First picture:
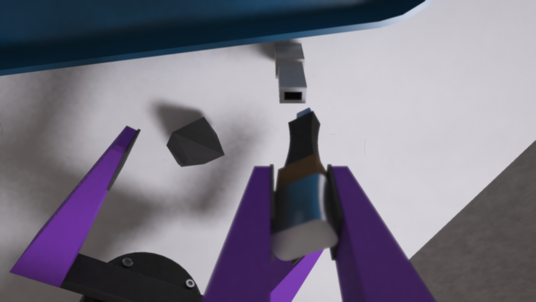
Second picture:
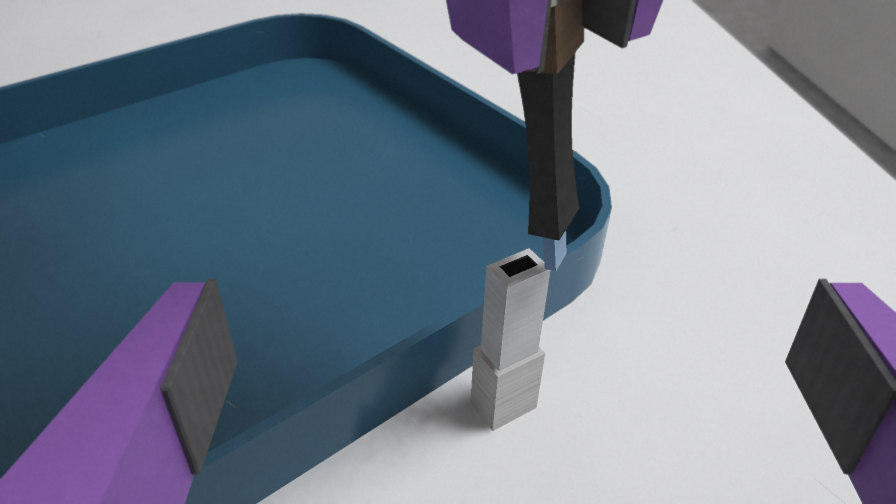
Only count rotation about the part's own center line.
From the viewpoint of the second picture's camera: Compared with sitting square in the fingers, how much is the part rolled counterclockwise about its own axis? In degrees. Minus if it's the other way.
+30
